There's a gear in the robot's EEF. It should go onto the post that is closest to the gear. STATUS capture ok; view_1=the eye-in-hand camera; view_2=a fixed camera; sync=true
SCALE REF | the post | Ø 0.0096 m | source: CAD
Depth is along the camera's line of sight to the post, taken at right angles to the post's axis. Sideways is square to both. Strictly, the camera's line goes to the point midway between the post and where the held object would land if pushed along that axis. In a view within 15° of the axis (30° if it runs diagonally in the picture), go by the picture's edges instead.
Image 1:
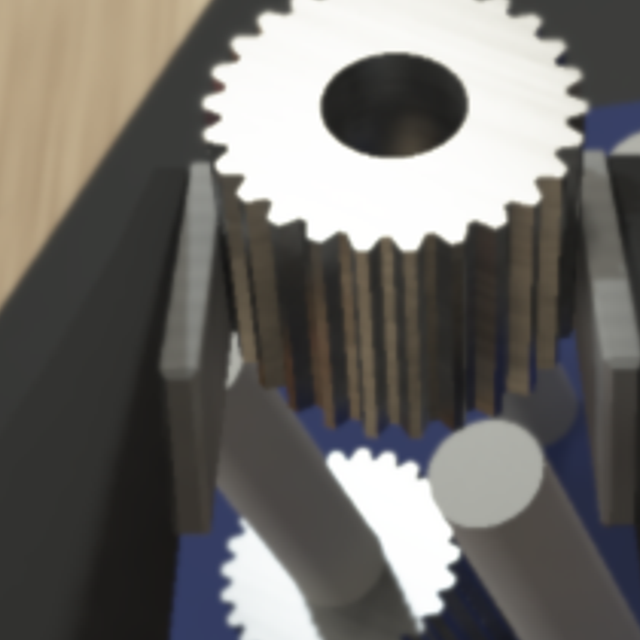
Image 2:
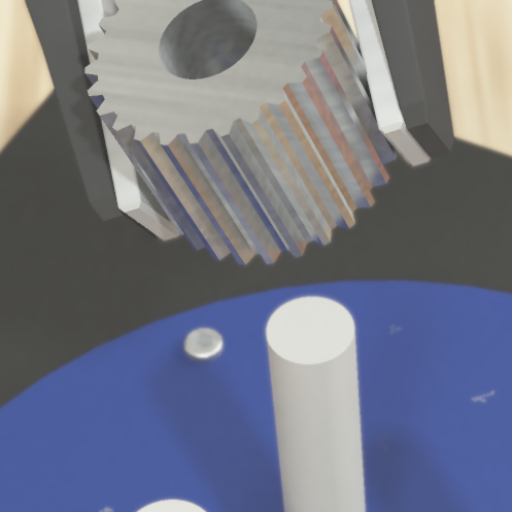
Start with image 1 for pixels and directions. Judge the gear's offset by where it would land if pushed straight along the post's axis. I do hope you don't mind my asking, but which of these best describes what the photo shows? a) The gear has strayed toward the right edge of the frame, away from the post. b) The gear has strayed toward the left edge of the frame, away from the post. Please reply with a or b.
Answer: a

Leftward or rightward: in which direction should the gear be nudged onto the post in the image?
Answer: Leftward

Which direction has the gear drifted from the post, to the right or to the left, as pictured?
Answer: It has drifted to the right.

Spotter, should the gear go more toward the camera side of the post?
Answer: No

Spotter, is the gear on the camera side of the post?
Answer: Yes

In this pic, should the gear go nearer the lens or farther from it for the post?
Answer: Farther

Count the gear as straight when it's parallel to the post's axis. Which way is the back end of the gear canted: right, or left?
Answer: It's canted right.
